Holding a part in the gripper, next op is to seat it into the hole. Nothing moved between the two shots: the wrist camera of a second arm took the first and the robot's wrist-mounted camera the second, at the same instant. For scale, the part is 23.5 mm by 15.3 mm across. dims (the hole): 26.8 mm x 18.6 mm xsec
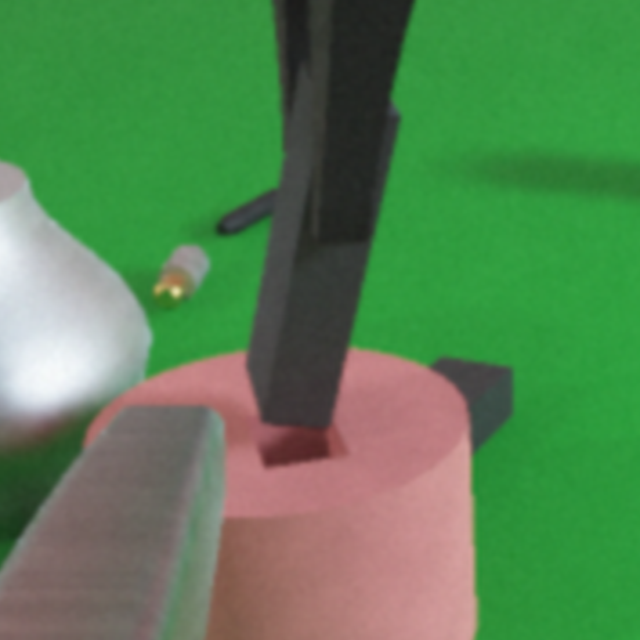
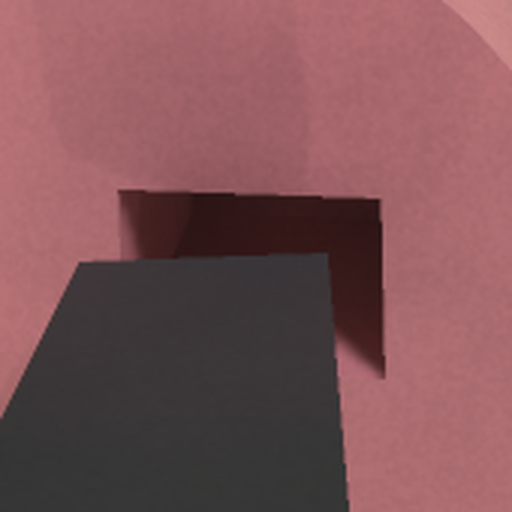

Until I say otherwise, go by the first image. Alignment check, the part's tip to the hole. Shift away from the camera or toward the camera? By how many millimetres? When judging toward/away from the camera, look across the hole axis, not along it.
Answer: Toward, 2.9 mm
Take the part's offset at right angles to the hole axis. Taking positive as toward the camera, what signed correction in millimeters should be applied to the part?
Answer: +2.9 mm
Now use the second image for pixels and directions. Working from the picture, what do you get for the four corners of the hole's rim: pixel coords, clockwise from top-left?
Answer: [118, 189], [381, 198], [385, 380], [124, 366]
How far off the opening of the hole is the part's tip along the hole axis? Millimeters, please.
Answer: 7.5 mm
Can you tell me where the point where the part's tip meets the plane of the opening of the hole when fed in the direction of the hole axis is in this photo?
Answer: [221, 292]
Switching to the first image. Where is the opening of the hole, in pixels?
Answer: [296, 435]
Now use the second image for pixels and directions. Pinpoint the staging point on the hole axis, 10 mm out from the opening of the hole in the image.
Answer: [230, 348]
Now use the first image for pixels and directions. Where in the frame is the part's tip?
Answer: [286, 400]
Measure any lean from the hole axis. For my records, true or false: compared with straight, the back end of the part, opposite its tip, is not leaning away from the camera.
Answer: True
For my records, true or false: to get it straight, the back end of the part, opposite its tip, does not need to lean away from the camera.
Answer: False
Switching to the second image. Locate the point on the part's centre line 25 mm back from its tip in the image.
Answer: [181, 473]
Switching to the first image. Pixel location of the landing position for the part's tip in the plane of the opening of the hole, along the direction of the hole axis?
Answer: [288, 430]
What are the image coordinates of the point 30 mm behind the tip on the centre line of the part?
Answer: [311, 279]
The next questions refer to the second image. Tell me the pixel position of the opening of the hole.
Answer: [250, 284]
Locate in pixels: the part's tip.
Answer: [204, 340]
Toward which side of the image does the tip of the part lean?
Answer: Left
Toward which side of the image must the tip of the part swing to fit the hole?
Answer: Right
